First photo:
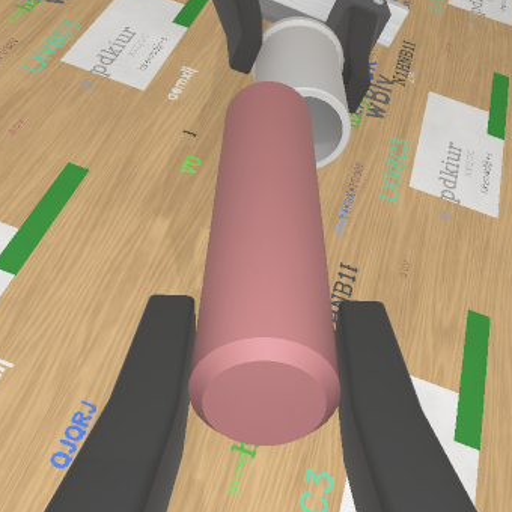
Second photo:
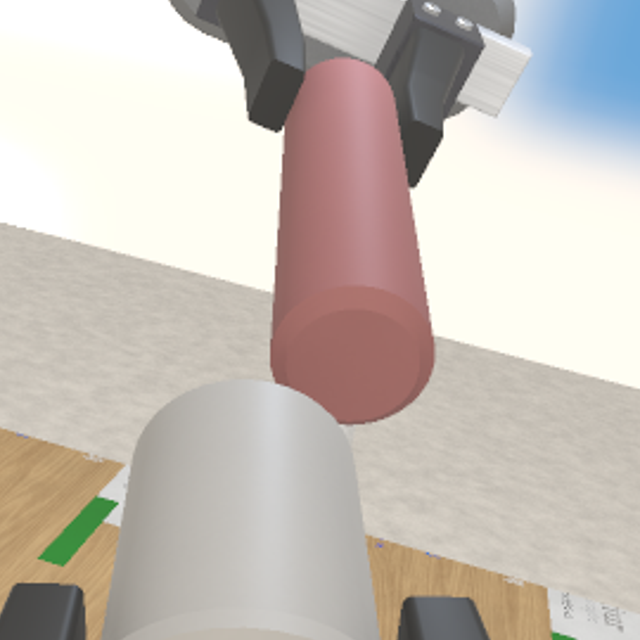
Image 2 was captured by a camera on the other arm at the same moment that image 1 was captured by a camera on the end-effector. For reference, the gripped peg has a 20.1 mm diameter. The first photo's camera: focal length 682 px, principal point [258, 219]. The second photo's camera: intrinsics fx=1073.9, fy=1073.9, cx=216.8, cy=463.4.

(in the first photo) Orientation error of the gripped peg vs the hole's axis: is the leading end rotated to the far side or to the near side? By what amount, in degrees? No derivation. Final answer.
Far side, 5 deg

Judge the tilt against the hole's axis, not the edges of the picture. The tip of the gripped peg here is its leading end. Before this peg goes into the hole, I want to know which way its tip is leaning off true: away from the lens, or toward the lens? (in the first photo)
Away from the lens

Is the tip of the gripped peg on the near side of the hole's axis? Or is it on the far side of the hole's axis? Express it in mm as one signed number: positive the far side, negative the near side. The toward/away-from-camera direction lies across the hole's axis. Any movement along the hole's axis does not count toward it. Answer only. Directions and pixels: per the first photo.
-12.3

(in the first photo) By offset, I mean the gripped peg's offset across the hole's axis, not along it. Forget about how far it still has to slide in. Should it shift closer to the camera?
No

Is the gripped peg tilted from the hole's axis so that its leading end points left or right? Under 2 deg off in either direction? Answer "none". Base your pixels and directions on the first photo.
none
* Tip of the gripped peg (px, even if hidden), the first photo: [268, 118]
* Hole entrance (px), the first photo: [302, 132]
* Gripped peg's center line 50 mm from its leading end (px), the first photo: [266, 239]
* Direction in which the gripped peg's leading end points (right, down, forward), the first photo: [0.02, -0.55, 0.84]
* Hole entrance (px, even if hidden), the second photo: [242, 475]
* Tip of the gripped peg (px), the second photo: [352, 367]
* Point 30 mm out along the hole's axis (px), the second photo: [244, 354]
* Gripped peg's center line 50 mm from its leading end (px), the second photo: [344, 194]
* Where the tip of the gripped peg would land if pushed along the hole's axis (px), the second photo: [361, 423]
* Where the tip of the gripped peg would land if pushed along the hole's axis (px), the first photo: [268, 91]

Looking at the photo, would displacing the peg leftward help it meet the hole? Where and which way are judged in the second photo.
Yes

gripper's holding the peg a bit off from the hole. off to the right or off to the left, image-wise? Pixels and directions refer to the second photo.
to the right

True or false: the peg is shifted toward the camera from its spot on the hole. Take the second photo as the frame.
True

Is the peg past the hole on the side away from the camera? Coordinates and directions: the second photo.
No
